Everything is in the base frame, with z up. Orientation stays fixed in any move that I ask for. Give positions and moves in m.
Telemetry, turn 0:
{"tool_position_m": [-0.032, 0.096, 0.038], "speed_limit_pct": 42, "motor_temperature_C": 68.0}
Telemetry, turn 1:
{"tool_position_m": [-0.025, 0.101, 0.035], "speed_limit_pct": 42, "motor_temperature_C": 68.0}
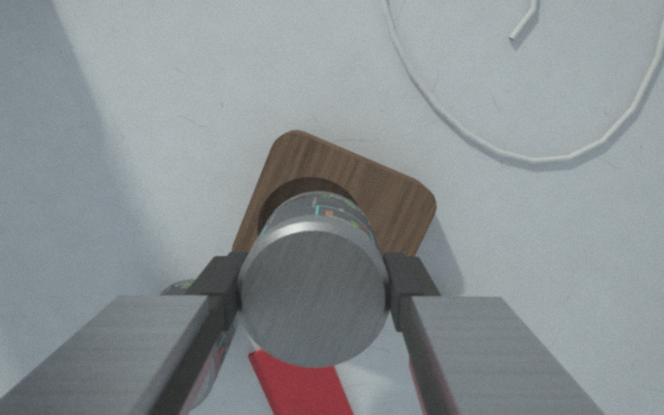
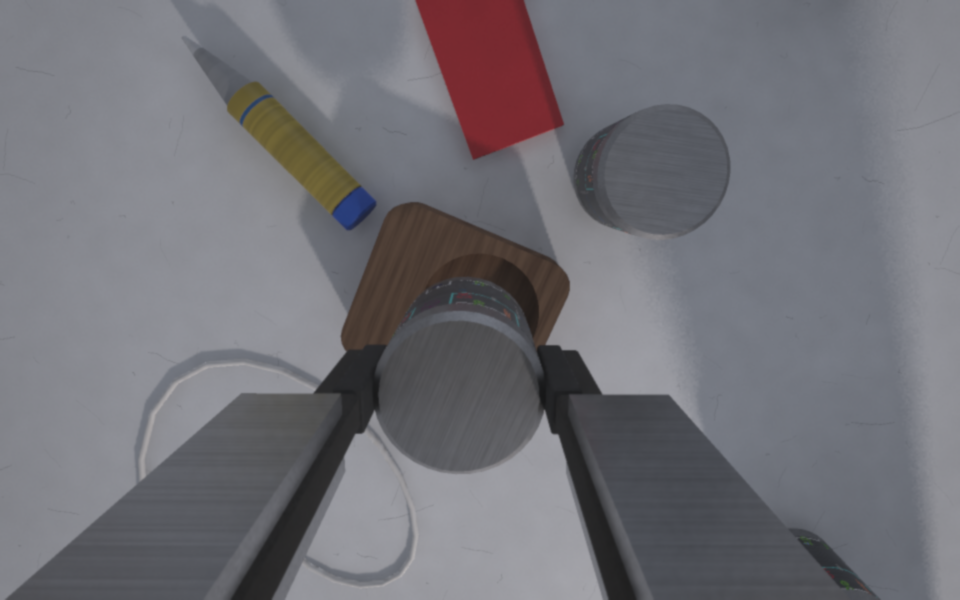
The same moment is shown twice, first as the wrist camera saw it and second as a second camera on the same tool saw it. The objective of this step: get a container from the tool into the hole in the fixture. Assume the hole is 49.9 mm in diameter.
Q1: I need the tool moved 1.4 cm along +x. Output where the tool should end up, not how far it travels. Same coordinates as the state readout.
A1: [-0.011, 0.101, 0.035]
